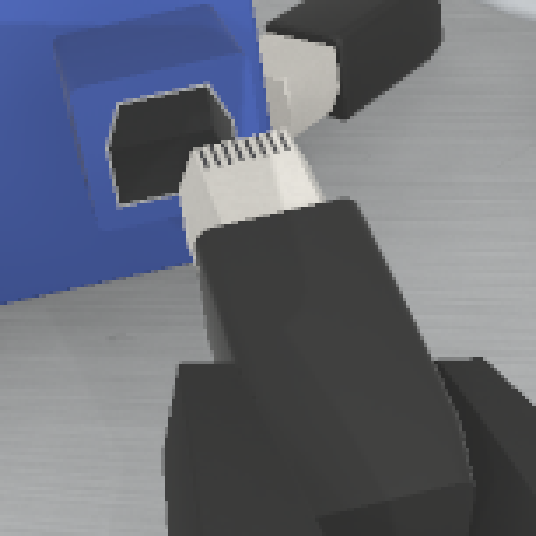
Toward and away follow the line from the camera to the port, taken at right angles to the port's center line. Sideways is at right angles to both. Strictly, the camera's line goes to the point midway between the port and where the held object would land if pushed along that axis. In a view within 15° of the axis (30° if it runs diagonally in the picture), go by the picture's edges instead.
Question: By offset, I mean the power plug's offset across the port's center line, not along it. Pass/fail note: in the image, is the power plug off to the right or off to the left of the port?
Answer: Off to the right
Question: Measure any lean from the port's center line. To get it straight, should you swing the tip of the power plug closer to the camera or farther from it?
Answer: farther
